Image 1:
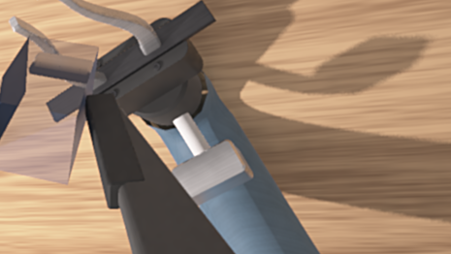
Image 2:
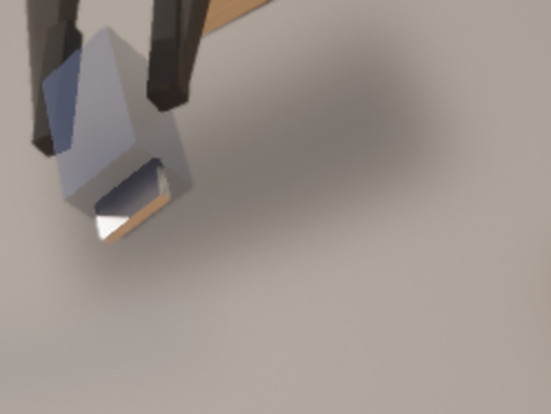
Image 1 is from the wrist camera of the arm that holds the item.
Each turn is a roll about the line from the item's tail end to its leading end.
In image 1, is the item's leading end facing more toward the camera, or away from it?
Away
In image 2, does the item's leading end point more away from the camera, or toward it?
Toward
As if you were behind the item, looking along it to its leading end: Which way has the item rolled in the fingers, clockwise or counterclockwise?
Clockwise
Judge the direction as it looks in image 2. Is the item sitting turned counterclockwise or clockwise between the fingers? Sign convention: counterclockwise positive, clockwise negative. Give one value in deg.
8
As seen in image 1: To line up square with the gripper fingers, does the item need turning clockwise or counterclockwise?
Counterclockwise
